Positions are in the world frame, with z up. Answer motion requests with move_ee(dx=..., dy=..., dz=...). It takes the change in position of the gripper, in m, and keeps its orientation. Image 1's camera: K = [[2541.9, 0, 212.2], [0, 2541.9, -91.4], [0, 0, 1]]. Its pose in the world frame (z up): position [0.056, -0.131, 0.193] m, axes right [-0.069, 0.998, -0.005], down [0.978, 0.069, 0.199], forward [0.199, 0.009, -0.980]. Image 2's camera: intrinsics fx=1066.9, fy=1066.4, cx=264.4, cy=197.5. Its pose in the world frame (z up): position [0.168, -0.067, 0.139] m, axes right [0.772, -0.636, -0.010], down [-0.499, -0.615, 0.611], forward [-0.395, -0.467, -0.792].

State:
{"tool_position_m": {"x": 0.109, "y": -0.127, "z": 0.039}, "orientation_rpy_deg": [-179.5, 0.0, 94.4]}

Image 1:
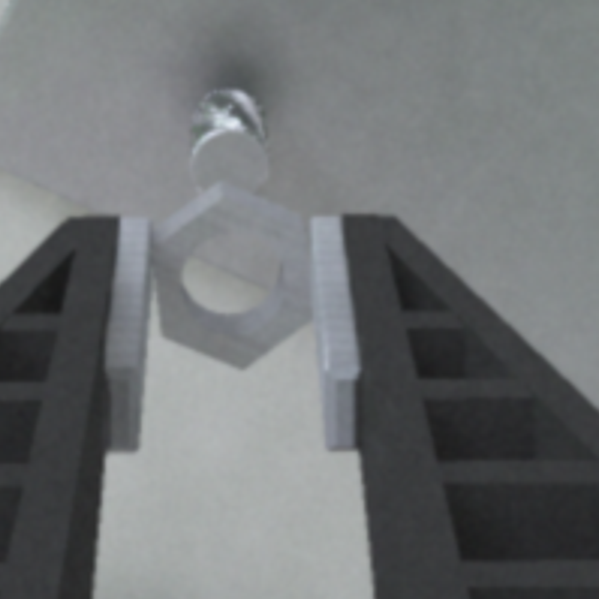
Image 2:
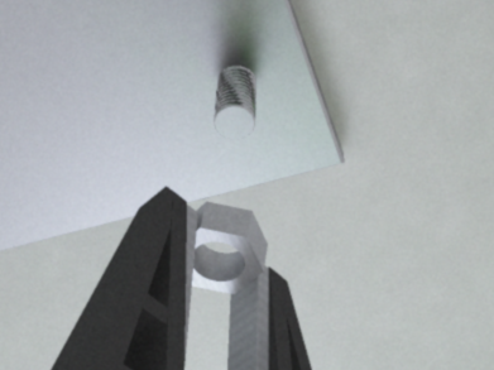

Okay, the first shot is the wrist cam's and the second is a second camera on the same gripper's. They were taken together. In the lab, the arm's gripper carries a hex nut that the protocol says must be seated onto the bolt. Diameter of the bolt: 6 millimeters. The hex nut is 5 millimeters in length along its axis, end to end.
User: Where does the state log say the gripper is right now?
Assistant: {"x": 0.109, "y": -0.127, "z": 0.039}
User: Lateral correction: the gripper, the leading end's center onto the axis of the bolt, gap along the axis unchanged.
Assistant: move_ee(dx=0.001, dy=0.000, dz=0.000)
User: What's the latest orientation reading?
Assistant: [-179.5, 0.0, 94.4]
